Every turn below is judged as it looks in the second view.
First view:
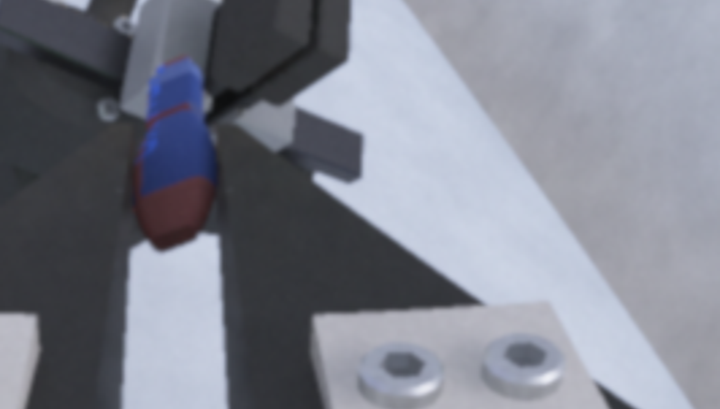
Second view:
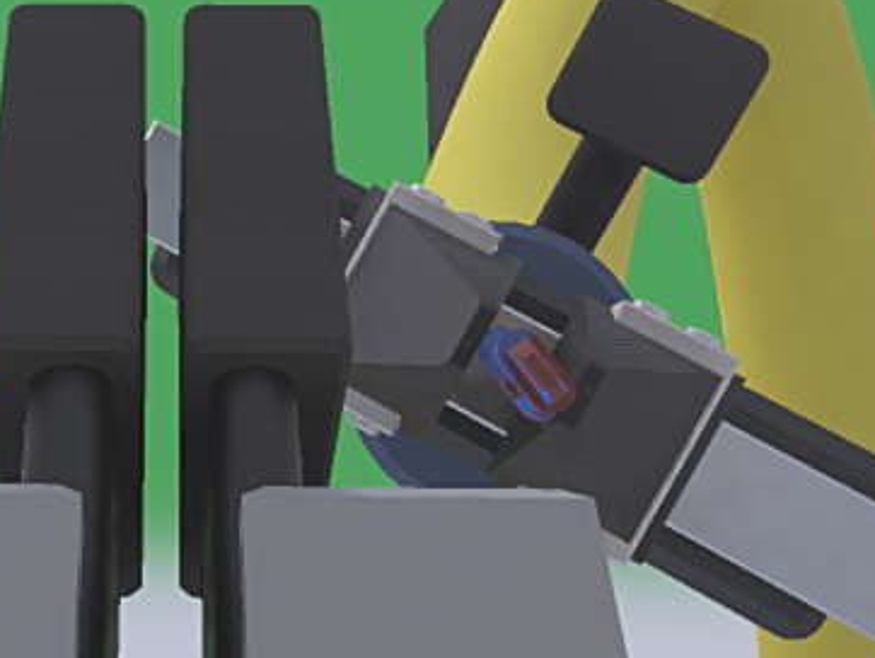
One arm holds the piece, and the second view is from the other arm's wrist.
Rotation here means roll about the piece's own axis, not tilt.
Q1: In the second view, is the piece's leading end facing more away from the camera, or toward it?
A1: Toward
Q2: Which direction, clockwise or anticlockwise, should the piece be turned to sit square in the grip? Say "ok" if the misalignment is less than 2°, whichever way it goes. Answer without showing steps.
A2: Anticlockwise
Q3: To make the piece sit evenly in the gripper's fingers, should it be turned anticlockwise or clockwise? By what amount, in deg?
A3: Anticlockwise, 24°
